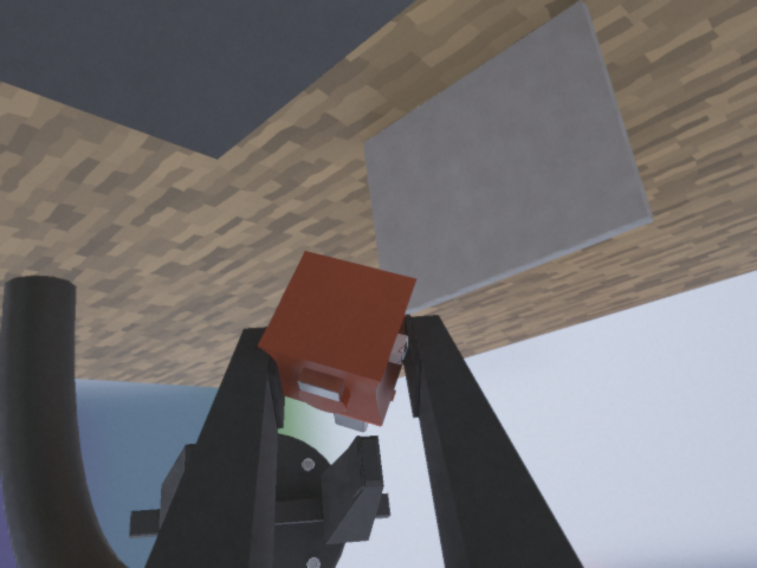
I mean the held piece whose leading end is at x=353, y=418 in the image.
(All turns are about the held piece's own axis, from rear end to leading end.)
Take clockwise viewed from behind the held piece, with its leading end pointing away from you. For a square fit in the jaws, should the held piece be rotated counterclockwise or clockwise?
Counterclockwise
